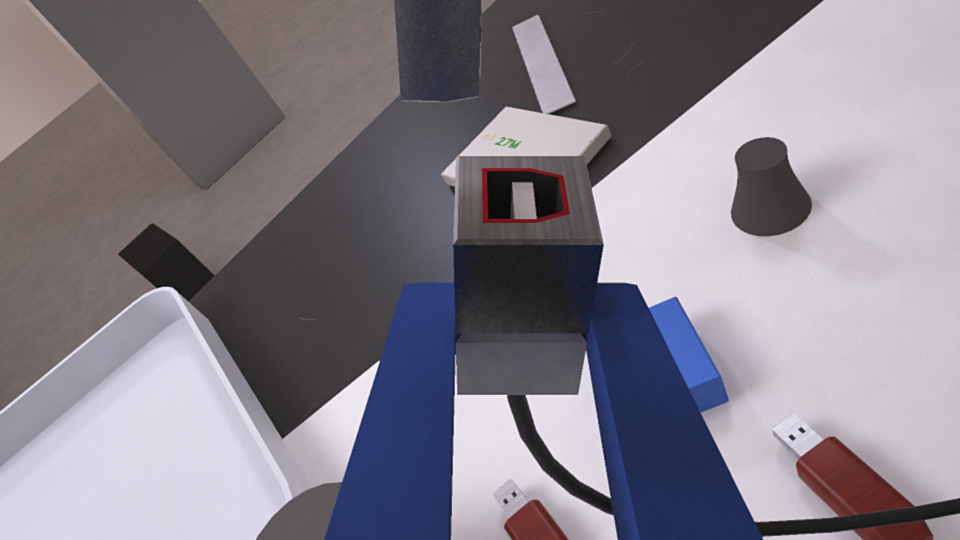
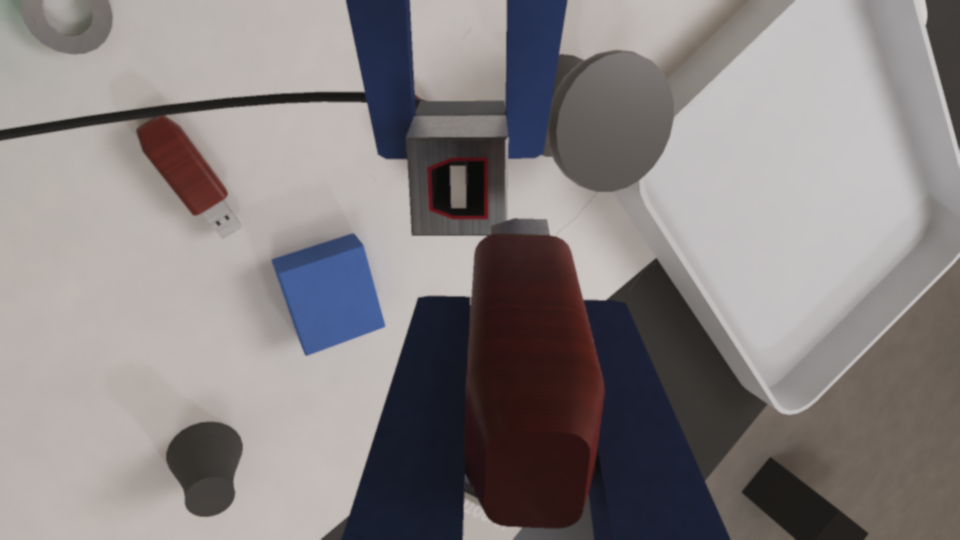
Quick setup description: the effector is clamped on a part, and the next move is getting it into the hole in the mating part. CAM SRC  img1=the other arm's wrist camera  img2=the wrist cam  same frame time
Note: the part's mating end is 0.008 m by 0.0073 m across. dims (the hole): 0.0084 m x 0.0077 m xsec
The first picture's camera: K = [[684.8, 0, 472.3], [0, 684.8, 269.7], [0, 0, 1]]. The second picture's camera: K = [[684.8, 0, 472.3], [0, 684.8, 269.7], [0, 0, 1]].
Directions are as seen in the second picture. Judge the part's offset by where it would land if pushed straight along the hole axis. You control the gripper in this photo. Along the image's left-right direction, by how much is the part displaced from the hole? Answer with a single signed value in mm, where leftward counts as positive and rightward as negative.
-8 mm

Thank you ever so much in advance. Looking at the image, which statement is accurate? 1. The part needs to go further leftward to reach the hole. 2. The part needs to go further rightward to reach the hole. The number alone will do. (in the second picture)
1

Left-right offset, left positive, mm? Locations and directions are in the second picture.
-8 mm

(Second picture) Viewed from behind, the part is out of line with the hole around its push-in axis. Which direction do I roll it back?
Counterclockwise

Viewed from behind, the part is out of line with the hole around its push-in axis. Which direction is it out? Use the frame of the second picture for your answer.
Clockwise

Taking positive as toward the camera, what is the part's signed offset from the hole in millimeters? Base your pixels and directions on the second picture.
-4 mm

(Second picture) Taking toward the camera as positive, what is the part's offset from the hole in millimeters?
-4 mm

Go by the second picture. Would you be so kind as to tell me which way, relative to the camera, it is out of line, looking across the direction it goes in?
Away from the camera
